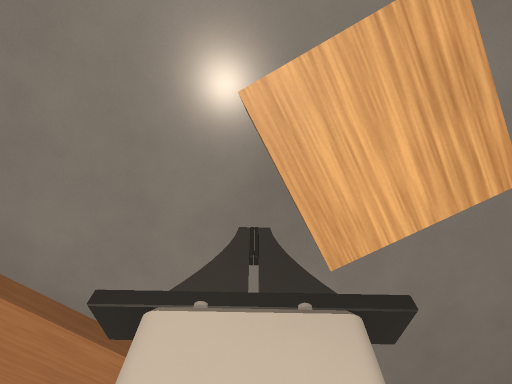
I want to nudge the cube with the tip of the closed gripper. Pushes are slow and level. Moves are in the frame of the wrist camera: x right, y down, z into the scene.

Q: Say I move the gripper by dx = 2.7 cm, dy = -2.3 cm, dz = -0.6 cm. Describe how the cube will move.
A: It slides, and turns counterclockwise by about 15° (seen from above).

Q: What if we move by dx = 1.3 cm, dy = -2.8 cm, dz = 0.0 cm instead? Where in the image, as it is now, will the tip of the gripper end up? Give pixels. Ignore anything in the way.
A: [279, 177]
